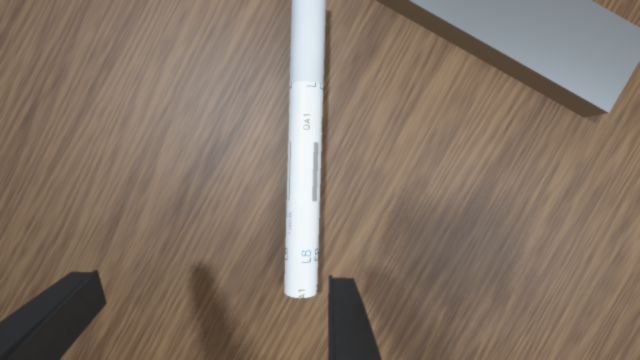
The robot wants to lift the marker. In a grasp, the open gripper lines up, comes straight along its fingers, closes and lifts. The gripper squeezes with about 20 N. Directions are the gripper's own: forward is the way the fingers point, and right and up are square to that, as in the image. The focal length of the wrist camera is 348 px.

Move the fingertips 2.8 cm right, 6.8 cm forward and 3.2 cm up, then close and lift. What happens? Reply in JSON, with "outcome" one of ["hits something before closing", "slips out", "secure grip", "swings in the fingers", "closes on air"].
{"outcome": "secure grip"}
